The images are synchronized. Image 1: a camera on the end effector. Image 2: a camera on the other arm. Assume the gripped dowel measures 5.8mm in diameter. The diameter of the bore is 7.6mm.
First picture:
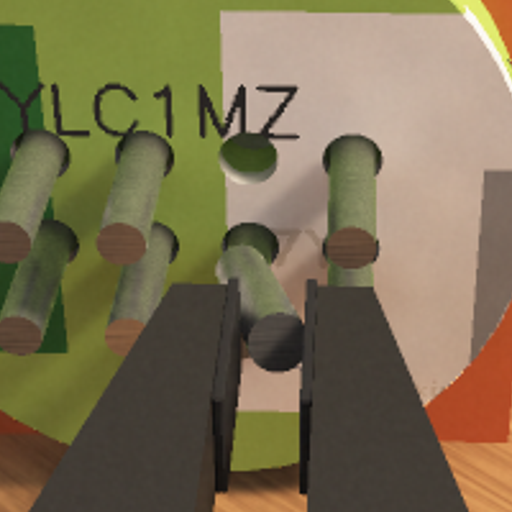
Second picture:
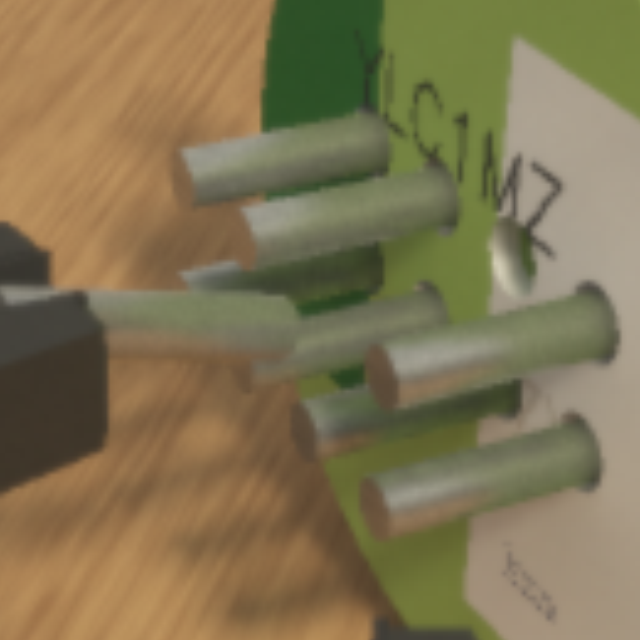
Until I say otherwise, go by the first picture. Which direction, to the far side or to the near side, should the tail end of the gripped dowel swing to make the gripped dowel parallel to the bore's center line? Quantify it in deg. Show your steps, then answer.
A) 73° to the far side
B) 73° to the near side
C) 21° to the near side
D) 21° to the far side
Tip at x=241, y=269
30 mm back along its center line: x=278, y=342
If it were straight, that would be at x=219, y=442
The difference has a component of 91.8 px to the near side
At about 8.44 px/mm, that's 91.8 / 8.44 = 10.9 mm
Its tail end leans asin(10.9 / 30) = 21° that way, so its tip points to the far side
Answer: D
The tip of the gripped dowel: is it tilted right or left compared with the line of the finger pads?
left
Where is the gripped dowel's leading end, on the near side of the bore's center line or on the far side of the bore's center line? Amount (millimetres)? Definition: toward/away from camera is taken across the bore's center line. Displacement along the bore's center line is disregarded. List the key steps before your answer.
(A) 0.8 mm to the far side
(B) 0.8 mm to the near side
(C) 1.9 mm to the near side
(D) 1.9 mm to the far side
The first picture: tip at x=241, y=269, bore at x=248, y=158
The second picture: tip at x=276, y=328, bore at x=512, y=257
Let g be the gap along the axis, d the offset away from the first picture's camera, and s the offset to the right in the first picture
s ≈ 0.9 mm
In the first picture it looks 12.5 mm out along the axis: 0.49 g + 0.87 d = 12.5
In the second picture it looks 20.9 mm out along the axis: 0.87 g + 0.32 d - 0.38 s = 20.9
Solving: g = 24.1 mm, d = 0.8 mm
Answer: A
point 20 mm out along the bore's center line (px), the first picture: x=236, y=242
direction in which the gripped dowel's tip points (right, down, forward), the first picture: [-0.17, -0.20, 0.97]
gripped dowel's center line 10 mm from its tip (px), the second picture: x=188, y=326
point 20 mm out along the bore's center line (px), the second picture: x=316, y=303
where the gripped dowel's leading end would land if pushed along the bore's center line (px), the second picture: x=516, y=270
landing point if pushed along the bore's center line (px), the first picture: x=255, y=165
